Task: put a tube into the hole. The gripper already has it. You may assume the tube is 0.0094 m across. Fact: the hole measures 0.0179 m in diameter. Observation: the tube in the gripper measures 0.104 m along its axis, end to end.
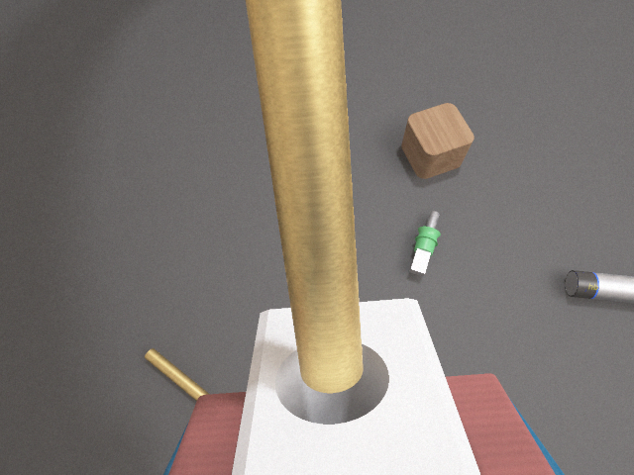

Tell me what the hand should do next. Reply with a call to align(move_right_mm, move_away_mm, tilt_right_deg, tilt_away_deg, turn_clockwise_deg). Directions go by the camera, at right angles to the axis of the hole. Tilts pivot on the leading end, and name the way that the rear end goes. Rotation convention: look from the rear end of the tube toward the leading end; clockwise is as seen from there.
align(-0.1, 1.7, 0, 0, 0)
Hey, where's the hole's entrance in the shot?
(331, 376)
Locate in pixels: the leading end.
(331, 368)
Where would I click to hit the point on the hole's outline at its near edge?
(336, 423)
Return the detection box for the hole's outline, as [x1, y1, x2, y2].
[275, 338, 389, 424]
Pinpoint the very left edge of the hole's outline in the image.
(275, 382)
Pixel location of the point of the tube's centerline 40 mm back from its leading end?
(303, 93)
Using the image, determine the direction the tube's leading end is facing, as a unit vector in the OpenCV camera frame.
[0.09, 0.89, 0.45]
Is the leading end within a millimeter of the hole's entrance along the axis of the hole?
no
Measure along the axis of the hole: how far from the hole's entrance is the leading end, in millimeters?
3.2 mm
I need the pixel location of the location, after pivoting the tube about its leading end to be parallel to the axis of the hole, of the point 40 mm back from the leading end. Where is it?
(303, 93)
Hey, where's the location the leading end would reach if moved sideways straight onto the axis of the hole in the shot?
(330, 361)
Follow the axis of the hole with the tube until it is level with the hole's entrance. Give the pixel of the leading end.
(333, 384)
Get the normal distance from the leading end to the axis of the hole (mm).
1.7 mm
